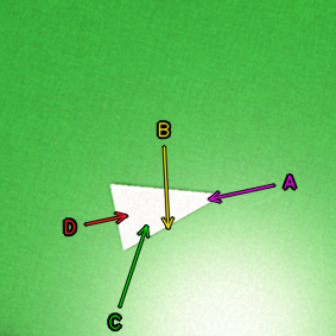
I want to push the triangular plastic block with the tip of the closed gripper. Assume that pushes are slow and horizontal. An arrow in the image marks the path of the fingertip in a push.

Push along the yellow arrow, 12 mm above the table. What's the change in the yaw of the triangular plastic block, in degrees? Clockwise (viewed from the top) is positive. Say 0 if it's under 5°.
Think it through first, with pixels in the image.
The push goes from [164, 146] to [168, 227].
In the image, it goes mostly down.
The center of mass is at [152, 210].
The push's line passes right of the center of mass.
Pushing down, right of the center of mass, turns it clockwise.
Answer: 46
